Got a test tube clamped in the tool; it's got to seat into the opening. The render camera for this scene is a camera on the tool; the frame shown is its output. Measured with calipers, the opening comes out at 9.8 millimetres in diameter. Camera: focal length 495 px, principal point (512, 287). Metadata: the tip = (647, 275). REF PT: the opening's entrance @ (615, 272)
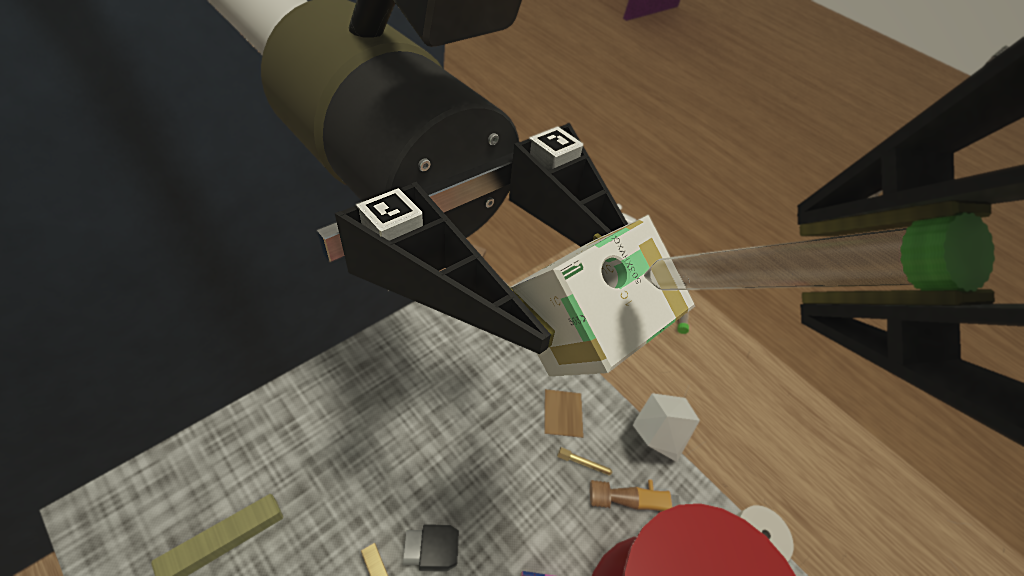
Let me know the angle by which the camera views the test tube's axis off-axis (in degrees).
34°

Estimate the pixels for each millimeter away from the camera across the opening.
2.5

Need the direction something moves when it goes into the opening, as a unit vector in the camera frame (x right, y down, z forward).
[-0.44, 0.19, 0.88]

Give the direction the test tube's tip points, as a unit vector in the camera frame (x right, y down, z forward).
[-0.32, 0.02, 0.95]

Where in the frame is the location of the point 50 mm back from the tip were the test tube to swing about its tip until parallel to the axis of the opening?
(816, 223)

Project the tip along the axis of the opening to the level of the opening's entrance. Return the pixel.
(621, 283)

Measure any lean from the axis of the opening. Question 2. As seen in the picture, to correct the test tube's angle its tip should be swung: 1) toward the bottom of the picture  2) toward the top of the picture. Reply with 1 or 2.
1

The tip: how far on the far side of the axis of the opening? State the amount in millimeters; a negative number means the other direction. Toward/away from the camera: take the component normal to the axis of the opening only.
+0.7

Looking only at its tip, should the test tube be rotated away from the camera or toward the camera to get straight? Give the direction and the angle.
Toward the camera, 10°

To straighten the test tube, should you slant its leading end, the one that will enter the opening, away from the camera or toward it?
toward

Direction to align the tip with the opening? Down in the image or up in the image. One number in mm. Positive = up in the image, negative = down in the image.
+3.8

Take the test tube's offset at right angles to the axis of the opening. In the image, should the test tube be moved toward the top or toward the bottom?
Top
